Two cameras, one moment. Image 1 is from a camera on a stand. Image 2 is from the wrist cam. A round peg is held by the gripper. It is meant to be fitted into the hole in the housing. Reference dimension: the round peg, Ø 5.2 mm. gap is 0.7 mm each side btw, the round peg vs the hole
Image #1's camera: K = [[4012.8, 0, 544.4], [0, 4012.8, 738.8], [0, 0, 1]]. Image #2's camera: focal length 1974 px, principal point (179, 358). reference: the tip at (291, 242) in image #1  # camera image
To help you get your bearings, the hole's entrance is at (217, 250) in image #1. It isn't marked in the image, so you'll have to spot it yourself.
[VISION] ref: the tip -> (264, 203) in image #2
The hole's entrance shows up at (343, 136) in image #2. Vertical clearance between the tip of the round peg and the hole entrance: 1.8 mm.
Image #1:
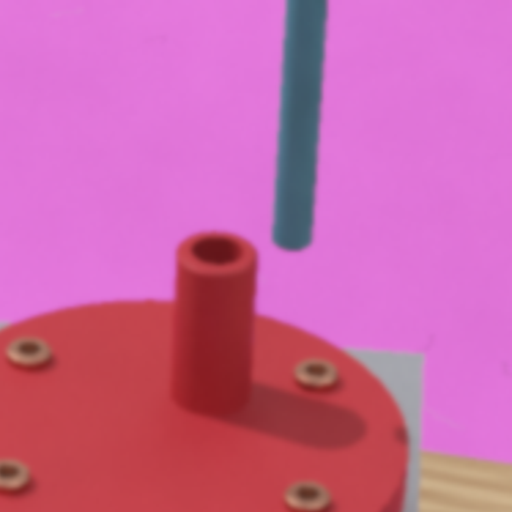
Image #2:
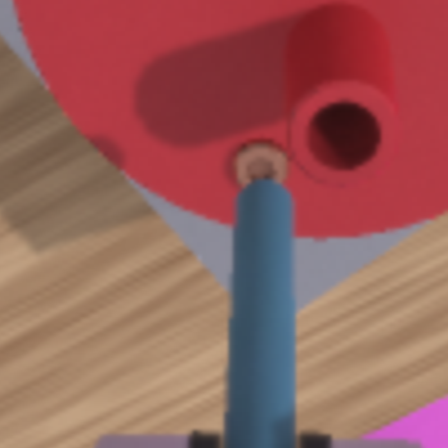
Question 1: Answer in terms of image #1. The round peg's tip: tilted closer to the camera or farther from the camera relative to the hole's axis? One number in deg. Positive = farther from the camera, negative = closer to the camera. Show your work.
If it were straight, the round peg would be seen about 59° from end-on
It's seen about 59° from end-on
Its tail end leans 59 - 59 = 0°
Answer: 0
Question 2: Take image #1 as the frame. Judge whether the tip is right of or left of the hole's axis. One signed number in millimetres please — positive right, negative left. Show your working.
Tip at (291, 242), hole at (217, 250)
Gap along the axis ≈ 1.8 mm
Pushed straight in, it lands at (291, 255)
Its miss has a component of 73.8 px right
Scale that way ≈ 8.14 px/mm
Offset = 73.8 / 8.14 = 9.1 mm
Answer: 9.1
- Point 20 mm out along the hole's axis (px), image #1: (224, 108)
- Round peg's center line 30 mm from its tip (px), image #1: (305, 25)
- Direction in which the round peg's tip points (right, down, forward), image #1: [-0.09, 0.78, 0.62]
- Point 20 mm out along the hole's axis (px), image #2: (350, 233)
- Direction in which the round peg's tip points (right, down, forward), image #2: [0.04, -0.49, 0.87]
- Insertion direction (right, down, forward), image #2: [0.04, -0.49, 0.87]
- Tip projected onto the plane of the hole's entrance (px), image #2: (264, 195)
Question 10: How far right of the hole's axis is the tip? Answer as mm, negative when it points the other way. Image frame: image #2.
-7.2
